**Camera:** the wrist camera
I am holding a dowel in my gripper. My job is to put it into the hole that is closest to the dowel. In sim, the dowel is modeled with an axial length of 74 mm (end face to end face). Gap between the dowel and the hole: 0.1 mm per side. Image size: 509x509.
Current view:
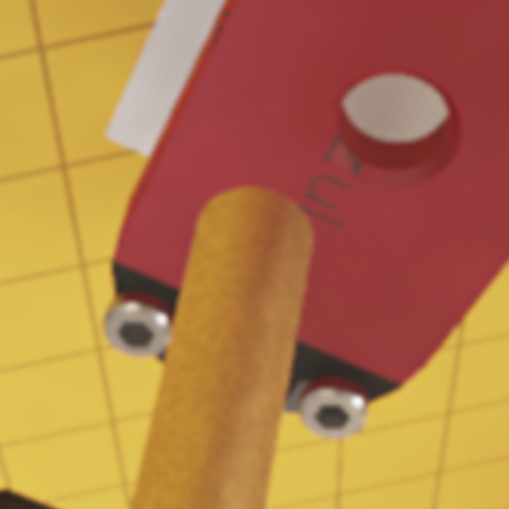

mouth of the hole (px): (391,132)
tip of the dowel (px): (254,235)
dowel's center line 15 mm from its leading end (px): (226,373)
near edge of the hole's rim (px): (402,83)
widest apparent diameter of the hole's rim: 112 px
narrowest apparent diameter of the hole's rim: 95 px
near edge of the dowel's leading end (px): (261,188)
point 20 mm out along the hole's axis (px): (368,295)
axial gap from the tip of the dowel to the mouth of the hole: 15.3 mm
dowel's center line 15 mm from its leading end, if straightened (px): (225,371)
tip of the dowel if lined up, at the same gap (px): (374,253)
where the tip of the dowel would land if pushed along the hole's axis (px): (280,115)
